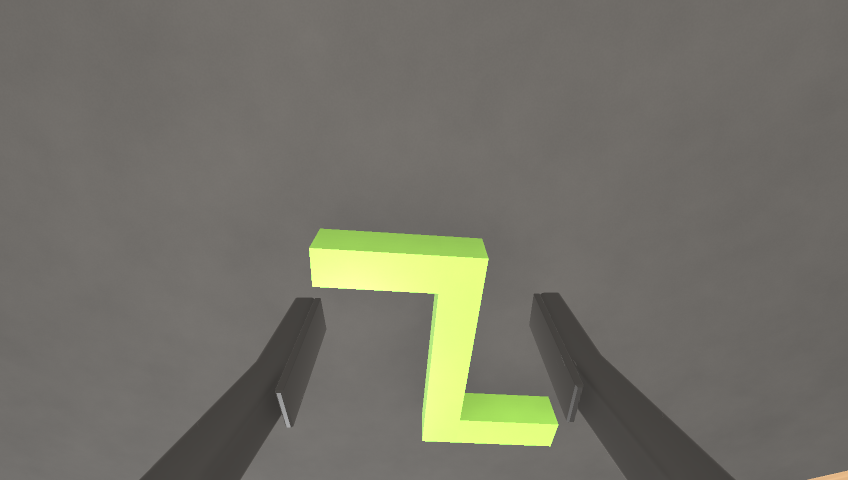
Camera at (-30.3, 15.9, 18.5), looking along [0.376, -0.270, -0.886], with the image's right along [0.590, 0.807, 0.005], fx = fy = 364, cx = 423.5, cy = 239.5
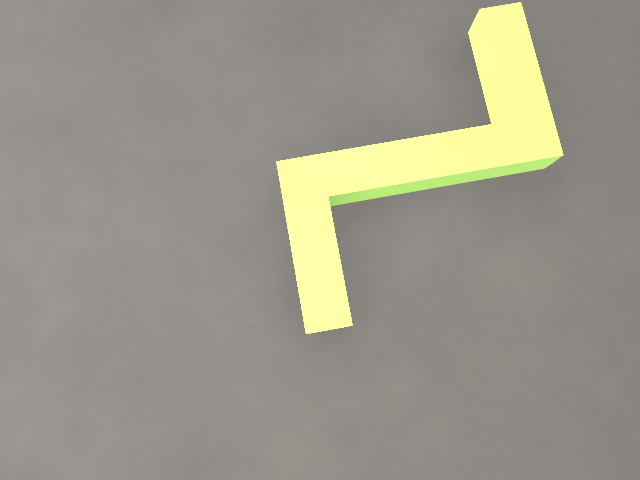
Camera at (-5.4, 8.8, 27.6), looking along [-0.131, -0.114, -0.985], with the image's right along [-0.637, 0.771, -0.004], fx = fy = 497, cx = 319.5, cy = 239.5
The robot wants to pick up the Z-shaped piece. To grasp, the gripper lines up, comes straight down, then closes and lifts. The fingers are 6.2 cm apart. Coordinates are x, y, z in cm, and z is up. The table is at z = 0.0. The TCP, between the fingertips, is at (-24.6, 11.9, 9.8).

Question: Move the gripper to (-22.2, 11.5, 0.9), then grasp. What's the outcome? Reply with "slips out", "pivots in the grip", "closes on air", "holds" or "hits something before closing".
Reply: hits something before closing

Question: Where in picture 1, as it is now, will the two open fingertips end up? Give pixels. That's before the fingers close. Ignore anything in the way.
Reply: (388, 240) and (502, 238)

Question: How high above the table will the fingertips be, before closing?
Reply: 0.9 cm

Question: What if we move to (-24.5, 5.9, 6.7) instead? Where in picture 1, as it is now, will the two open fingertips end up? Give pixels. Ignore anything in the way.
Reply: (240, 334) and (386, 331)

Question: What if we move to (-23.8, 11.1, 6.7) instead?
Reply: (343, 285) and (502, 282)

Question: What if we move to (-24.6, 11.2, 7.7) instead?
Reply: (325, 283) and (499, 280)

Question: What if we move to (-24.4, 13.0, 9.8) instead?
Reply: (358, 300) and (570, 296)

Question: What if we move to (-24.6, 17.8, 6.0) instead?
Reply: (474, 163) and (652, 159)

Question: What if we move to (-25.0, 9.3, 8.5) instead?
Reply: (272, 316) and (450, 312)

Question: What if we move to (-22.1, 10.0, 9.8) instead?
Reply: (334, 387) and (517, 384)
